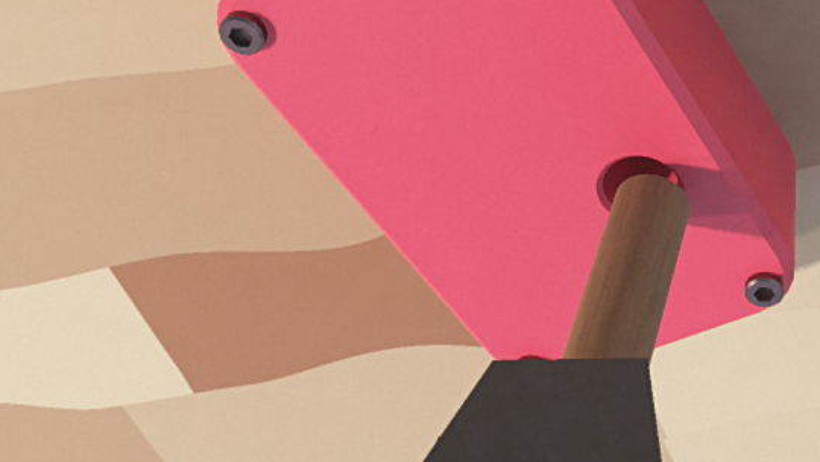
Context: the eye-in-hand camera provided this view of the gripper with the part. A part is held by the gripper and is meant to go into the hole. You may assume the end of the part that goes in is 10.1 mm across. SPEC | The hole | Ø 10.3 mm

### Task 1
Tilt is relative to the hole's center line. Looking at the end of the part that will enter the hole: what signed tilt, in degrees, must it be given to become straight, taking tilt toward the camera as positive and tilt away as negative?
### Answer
-2°

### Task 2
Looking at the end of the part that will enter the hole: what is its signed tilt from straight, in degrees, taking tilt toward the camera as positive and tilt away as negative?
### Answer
2°

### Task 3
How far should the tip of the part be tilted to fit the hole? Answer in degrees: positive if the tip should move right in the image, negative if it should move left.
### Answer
-6°

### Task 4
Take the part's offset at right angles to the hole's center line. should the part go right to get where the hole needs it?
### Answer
no
